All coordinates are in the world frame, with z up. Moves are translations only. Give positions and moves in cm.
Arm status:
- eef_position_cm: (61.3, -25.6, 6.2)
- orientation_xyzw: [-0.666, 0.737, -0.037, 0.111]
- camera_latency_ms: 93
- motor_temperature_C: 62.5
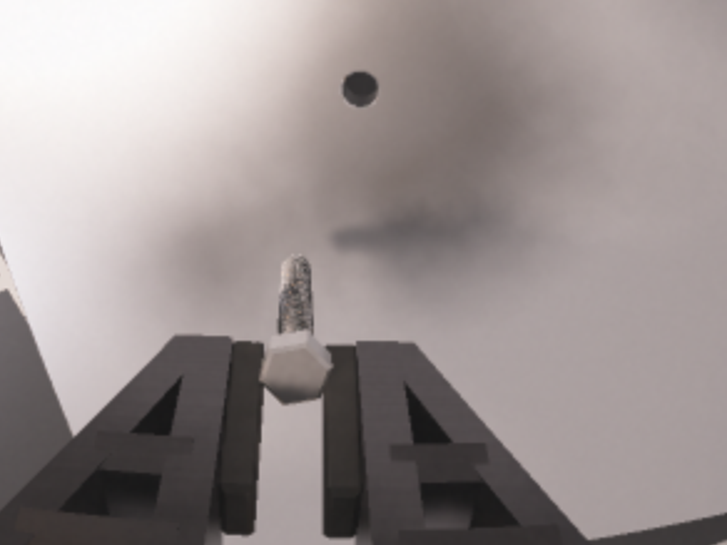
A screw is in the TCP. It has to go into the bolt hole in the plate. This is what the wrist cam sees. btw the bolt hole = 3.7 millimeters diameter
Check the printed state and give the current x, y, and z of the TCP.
(61.3, -25.6, 6.2)
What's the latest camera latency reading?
93 ms
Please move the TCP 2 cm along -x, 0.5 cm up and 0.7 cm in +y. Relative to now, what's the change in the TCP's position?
(-2.0, 0.7, 0.5)
